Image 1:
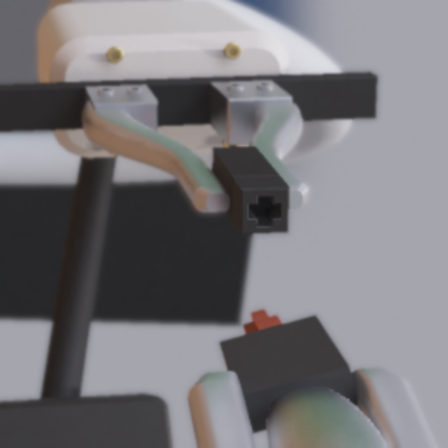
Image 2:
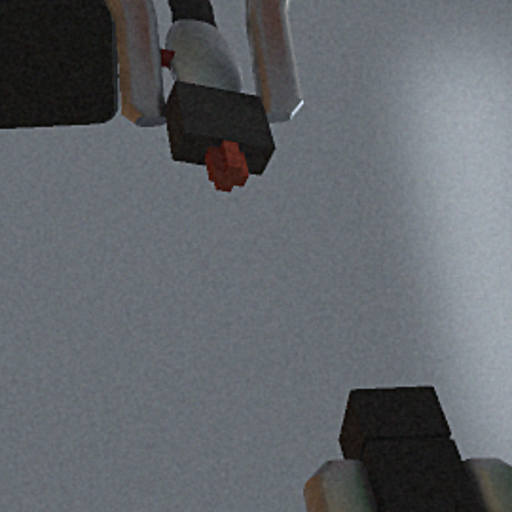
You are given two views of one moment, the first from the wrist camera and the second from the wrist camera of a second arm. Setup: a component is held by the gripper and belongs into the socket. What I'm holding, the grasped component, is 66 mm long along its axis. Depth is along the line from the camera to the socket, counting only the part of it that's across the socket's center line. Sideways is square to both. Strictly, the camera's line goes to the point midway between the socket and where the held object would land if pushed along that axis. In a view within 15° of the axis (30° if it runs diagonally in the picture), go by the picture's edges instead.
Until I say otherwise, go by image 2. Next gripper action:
Roll the component 15.8 degrees clockwise, as seen from its rear end. Shift the component 11 mm to the right and 5 mm further from the camera. Then guide it straight in.
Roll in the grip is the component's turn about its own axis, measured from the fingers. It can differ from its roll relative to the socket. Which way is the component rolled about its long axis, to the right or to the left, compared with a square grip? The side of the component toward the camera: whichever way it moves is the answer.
right
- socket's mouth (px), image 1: (265,211)
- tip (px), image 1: (261,325)
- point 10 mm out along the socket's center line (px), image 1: (281,234)
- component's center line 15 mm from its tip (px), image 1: (296,391)
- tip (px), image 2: (229,179)
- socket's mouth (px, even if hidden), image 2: (384,410)
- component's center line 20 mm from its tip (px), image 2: (209,88)
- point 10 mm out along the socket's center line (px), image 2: (359,337)
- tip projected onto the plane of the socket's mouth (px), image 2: (285,409)
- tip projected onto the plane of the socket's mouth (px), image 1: (204,218)
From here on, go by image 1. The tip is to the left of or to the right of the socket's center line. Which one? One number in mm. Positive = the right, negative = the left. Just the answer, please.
-11
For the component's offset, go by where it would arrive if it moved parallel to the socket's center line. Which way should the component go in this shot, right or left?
It should go right.
